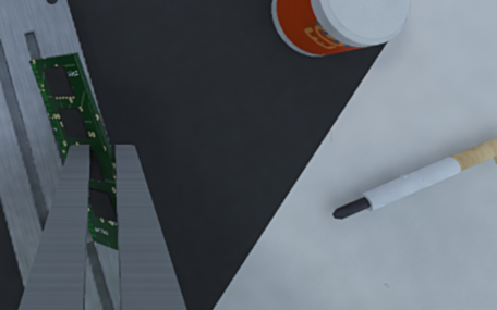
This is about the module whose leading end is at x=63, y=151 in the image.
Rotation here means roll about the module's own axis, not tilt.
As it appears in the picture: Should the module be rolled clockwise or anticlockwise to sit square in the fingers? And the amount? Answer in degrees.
Clockwise, 23°

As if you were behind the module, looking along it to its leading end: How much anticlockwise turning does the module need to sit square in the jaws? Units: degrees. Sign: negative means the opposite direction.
-23

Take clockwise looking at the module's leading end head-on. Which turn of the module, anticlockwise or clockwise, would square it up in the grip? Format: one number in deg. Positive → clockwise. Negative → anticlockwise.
-23
